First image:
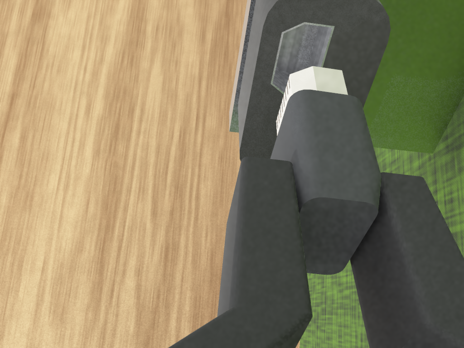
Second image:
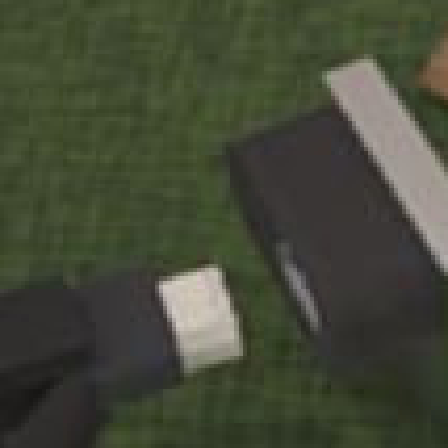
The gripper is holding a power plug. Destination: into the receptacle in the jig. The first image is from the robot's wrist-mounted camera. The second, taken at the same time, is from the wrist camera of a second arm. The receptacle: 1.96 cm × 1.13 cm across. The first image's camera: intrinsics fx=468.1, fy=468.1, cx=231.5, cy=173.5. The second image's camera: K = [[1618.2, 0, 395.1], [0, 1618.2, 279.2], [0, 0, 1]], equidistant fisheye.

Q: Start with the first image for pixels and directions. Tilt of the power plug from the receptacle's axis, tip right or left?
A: Right
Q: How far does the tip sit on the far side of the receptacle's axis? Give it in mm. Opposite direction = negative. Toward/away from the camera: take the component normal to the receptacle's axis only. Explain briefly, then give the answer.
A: The first image: tip at (305, 101), receptacle at (299, 62)
The second image: tip at (228, 304), receptacle at (298, 284)
Let g be the gap along the axis, d the offset away from the first image's camera, and s the offset to the right in the first image
s ≈ -0.9 mm
In the first image it looks 8.9 mm out along the axis: 0.48 g + 0.88 d + 0.01 s = 8.9
In the second image it looks 15.3 mm out along the axis: 0.98 g + 0.15 d + 0.09 s = 15.3
Solving: g = 15.4 mm, d = 1.7 mm
Final answer: 1.7
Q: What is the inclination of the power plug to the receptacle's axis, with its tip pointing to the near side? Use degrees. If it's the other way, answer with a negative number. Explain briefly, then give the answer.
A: Tip at (305, 101)
30 mm back along its center line: (319, 201)
If it were straight, that would be at (326, 190)
The difference has a component of 10.6 px to the far side
At about 3.91 px/mm, that's 10.6 / 3.91 = 2.7 mm
Its rear end leans asin(2.7 / 30) = 5° that way, so its tip points to the near side
Final answer: 5
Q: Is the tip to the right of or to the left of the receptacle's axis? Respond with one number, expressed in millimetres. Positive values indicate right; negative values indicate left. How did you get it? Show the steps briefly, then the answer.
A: Tip at (305, 101), receptacle at (299, 62)
Gap along the axis ≈ 15.4 mm
Pushed straight in, it lands at (297, 68)
Its miss has a component of 3.5 px left
Scale that way ≈ 4.03 px/mm
Offset = 3.5 / 4.03 = 0.9 mm
Final answer: -0.9
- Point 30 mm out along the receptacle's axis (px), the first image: (317, 131)
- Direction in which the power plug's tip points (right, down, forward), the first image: [0.02, -0.73, 0.69]
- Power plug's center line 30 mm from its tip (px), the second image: (92, 345)
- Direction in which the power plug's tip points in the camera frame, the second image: [0.94, -0.28, 0.19]
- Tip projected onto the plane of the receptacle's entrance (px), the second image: (294, 277)
